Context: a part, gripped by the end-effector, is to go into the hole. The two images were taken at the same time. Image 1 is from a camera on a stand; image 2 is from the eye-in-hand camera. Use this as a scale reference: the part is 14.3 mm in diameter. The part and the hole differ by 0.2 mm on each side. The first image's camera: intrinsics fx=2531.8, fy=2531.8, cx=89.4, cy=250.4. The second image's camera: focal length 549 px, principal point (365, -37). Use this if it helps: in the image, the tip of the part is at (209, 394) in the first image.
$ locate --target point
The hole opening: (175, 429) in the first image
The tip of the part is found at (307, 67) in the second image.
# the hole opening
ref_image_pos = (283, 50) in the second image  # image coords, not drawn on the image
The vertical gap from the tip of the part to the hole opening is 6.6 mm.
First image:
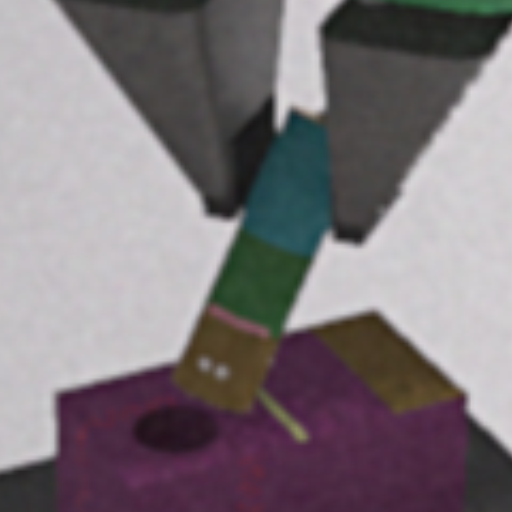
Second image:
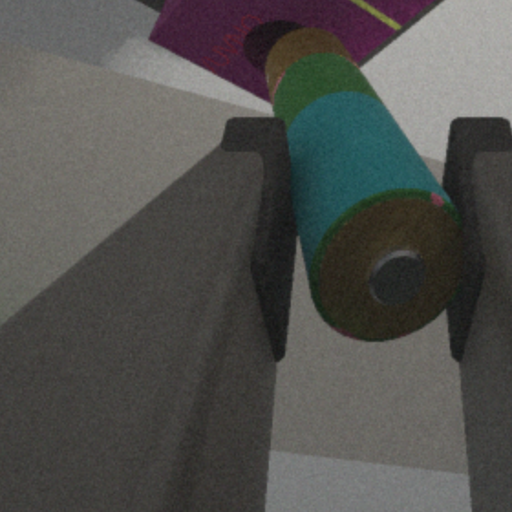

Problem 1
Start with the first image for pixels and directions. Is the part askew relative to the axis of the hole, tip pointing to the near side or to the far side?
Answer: Near side
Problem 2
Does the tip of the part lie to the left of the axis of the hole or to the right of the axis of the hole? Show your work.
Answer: Tip at (209, 394), hole at (175, 429)
Gap along the axis ≈ 6.6 mm
Pushed straight in, it lands at (210, 427)
Its miss has a component of 34.4 px right
Scale that way ≈ 5.94 px/mm
Offset = 34.4 / 5.94 = 5.8 mm
So: Right
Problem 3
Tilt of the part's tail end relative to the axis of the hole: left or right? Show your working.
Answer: Tip at (209, 394)
30 mm back along its center line: (281, 231)
If it were straight, that would be at (208, 237)
The difference has a component of 74.6 px right
At about 6.13 px/mm, that's 74.6 / 6.13 = 12.2 mm
Its tail end leans asin(12.2 / 30) = 24° that way, so its tip points left
So: Right
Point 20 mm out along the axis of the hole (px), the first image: (173, 327)
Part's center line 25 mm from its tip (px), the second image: (336, 133)
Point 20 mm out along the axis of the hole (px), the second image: (267, 143)
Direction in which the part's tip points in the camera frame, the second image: [-0.25, -0.16, 0.96]
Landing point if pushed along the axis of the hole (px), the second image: (310, 39)
